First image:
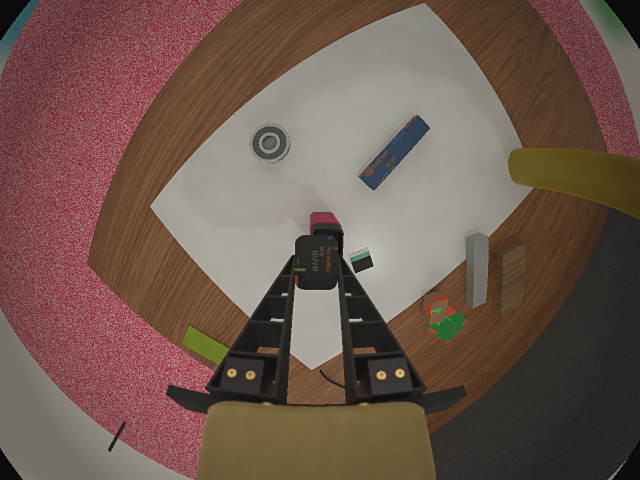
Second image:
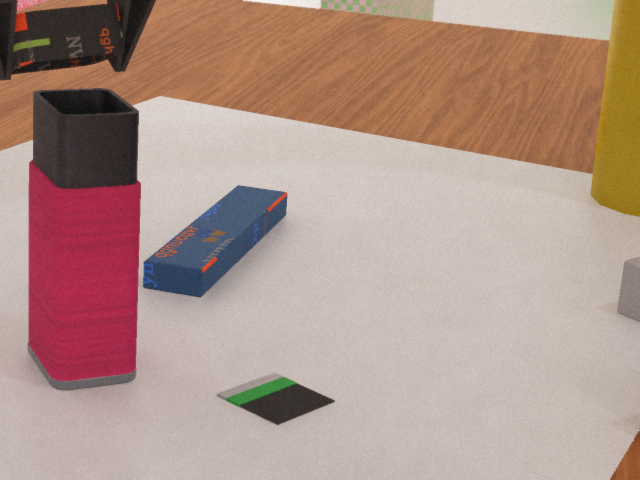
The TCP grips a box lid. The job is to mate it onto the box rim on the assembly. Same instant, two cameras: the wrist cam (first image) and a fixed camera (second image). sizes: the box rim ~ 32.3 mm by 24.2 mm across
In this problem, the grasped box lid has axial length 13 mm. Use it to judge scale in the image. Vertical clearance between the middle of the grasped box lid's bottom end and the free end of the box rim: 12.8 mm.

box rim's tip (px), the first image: (328, 249)
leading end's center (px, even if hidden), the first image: (317, 262)
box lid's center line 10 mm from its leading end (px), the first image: (316, 262)
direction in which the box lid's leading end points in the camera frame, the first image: [0.04, 0.04, 1.00]
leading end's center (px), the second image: (60, 64)
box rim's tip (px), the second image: (85, 101)
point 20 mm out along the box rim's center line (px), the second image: (86, 34)
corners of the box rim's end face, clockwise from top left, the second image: (30, 90), (108, 87), (142, 113), (60, 117)
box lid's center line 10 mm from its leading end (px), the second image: (55, 28)
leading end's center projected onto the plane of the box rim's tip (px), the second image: (60, 108)
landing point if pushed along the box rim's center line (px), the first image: (316, 256)

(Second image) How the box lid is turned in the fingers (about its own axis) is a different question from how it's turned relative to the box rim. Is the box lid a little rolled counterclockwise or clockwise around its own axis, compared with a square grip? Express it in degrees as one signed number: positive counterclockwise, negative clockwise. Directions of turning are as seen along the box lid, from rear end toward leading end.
0

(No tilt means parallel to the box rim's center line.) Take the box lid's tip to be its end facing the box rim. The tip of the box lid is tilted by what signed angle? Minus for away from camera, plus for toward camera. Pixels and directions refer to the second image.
+16°

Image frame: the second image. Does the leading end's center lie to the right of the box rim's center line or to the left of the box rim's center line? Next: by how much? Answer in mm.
left, 7.1 mm

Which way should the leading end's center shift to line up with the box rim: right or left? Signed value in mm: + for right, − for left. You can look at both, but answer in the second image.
7.1

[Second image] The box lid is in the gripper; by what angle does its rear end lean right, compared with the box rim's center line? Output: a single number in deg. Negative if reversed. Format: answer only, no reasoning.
-10

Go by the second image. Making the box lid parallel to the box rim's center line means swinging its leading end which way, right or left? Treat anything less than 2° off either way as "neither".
left

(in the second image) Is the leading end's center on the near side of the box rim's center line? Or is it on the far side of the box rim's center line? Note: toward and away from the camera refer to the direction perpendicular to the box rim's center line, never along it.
near side

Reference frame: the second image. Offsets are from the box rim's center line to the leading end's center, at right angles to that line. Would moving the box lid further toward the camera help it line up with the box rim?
No
